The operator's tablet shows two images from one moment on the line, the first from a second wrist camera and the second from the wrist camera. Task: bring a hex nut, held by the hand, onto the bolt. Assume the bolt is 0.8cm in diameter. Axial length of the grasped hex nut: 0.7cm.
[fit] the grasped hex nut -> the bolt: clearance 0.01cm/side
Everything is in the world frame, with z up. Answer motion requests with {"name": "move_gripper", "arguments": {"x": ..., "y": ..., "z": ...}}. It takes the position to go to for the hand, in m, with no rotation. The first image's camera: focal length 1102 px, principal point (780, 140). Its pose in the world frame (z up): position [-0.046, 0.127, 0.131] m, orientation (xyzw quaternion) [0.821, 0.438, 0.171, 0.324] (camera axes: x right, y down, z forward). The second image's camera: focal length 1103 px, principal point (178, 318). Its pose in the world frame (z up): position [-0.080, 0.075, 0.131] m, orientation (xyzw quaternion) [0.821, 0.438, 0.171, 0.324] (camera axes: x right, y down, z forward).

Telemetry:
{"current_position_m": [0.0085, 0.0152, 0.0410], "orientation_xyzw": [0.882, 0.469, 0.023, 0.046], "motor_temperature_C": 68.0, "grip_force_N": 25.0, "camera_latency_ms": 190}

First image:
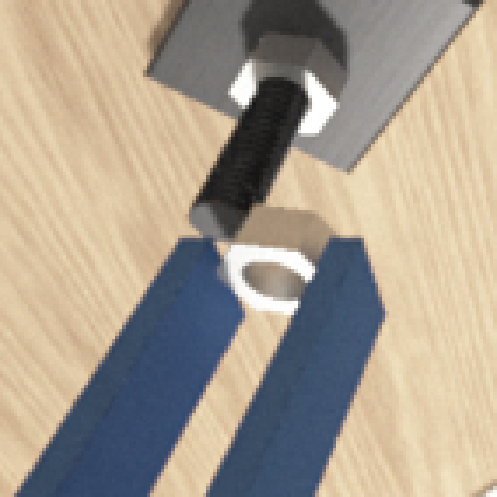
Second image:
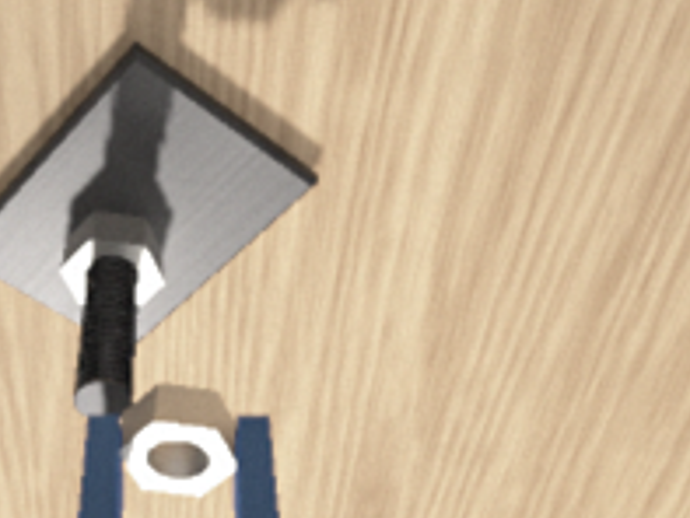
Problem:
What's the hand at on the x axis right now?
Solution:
0.0085
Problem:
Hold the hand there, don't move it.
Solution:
{"name": "move_gripper", "arguments": {"x": 0.0085, "y": 0.0152, "z": 0.0410}}
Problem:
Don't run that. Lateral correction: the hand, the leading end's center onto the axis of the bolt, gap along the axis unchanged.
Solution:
{"name": "move_gripper", "arguments": {"x": 0.0019, "y": 0.0076, "z": 0.0410}}
